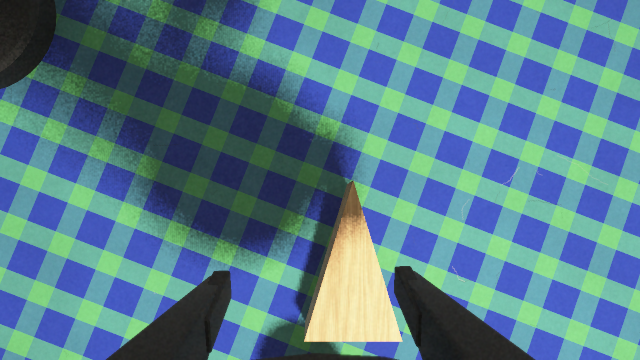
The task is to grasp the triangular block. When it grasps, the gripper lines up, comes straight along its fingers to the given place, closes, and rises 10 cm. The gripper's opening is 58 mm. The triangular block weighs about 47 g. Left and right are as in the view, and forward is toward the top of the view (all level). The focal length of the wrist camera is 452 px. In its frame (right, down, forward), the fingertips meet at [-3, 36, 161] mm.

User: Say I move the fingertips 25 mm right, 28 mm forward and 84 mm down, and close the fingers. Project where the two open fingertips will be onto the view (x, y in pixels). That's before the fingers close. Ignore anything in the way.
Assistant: [304, 205] and [410, 202]

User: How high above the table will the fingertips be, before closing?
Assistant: 22 mm

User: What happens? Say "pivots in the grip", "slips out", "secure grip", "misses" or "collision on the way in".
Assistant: secure grip

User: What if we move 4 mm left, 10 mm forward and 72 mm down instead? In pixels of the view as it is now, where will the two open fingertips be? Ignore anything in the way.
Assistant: [247, 241] and [360, 238]

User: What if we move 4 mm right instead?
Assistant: [241, 284] and [404, 280]

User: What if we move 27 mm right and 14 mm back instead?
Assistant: [307, 324] and [469, 320]

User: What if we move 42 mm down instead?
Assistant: [247, 268] and [376, 264]
